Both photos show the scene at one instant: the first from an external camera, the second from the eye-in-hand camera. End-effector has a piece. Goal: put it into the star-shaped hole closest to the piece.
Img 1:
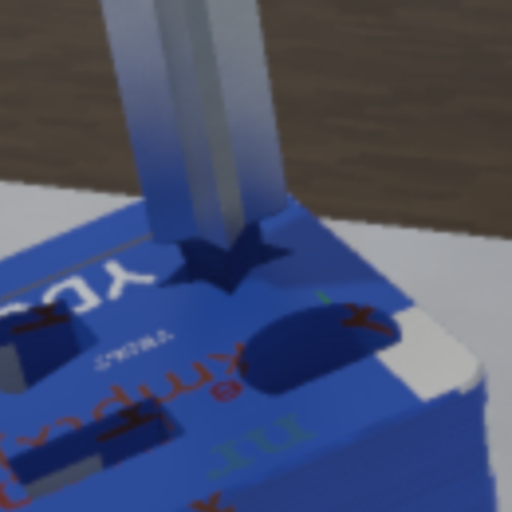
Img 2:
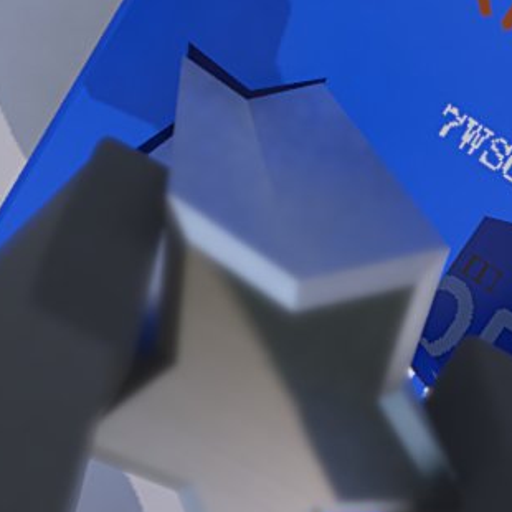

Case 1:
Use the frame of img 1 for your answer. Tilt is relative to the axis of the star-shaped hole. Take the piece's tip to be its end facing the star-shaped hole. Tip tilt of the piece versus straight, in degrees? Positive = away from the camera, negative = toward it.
+2°
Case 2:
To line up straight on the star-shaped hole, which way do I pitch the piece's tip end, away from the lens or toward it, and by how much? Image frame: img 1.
Toward the lens, 2°
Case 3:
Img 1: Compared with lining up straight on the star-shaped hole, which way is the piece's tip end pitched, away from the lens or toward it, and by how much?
Away from the lens, 2°
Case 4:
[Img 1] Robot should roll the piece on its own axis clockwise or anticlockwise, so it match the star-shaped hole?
clockwise
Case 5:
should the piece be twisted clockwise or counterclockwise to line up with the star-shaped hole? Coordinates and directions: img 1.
clockwise
